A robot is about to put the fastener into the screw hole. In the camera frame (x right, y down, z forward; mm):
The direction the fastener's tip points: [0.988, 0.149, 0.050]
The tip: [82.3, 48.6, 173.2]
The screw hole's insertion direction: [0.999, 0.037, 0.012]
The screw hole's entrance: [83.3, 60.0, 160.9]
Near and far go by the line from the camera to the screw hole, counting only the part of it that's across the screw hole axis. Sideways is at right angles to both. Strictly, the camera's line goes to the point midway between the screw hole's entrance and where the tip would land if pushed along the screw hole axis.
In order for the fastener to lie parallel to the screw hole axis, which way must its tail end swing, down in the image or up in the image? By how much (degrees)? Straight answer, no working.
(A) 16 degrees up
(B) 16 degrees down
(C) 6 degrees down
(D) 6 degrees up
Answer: C
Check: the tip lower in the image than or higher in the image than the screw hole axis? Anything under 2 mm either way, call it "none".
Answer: Higher
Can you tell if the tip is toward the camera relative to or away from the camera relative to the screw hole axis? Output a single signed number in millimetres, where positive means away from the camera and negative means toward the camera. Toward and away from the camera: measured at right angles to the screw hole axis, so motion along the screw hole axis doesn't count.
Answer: +8.4
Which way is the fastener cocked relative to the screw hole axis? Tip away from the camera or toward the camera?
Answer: Away
